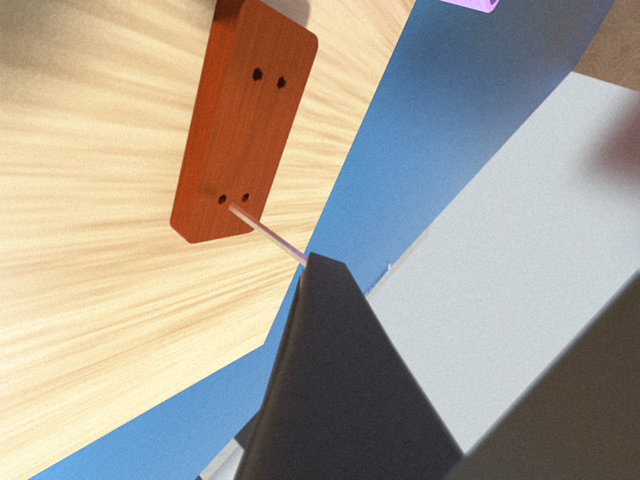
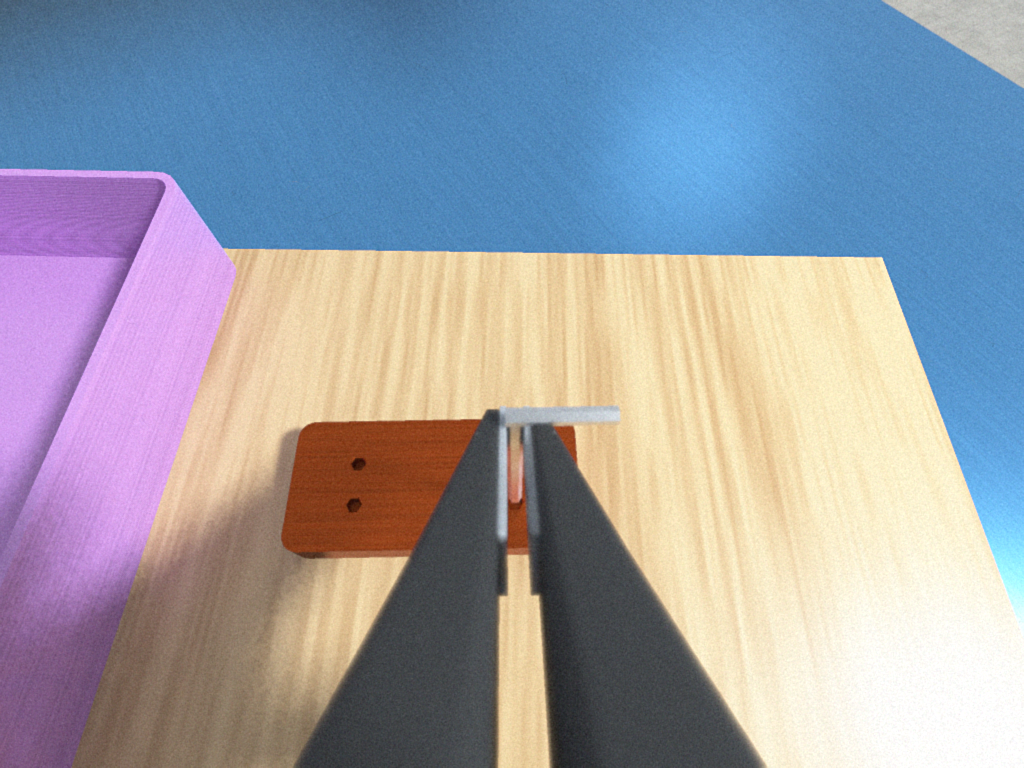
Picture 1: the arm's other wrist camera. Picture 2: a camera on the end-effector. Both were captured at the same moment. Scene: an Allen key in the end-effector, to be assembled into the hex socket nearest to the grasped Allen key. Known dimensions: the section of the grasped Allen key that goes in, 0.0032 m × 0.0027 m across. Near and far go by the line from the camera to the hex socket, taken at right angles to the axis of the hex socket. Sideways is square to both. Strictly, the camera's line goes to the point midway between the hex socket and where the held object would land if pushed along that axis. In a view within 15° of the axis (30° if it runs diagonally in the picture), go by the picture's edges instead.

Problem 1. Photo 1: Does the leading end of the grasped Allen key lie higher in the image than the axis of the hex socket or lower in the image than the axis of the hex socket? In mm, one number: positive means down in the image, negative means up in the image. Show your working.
Leading end at [231, 206], hex socket at [223, 199]
Gap along the axis ≈ 4.9 mm
Pushed straight in, it lands at [222, 199]
Its miss has a component of 0.3 px down in the image
Scale that way ≈ 2.96 px/mm
Offset = 0.3 / 2.96 = 0.1 mm
=> 0.1
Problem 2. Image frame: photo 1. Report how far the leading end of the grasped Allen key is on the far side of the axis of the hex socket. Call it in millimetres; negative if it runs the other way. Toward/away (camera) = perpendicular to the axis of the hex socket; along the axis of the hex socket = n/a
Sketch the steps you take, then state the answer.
Photo 1: leading end at [231, 206], hex socket at [223, 199]
Photo 2: leading end at [515, 497], hex socket at [515, 501]
Let g be the gap along the axis, d the offset away from photo 1's camera, and s the offset downward in photo 1
s ≈ 0.1 mm
In photo 1 it looks 3.6 mm out along the axis: 0.76 g + 0.65 d = 3.6
In photo 2 it looks 1.0 mm out along the axis: 0.26 g + 0.84 d - 0.48 s = 1.0
Solving: g = 5.0 mm, d = -0.3 mm
=> -0.3
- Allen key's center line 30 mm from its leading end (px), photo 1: [297, 255]
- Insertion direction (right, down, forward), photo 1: [-0.75, -0.52, 0.40]
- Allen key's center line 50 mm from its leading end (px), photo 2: [514, 413]
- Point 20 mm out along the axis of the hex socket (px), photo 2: [515, 477]
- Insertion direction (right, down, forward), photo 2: [0.01, 0.46, 0.89]
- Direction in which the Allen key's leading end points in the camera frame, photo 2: [0.01, 0.46, 0.89]
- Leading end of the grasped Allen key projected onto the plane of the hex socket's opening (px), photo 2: [515, 502]
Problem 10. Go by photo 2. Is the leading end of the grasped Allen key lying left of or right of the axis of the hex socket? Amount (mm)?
0.0 mm
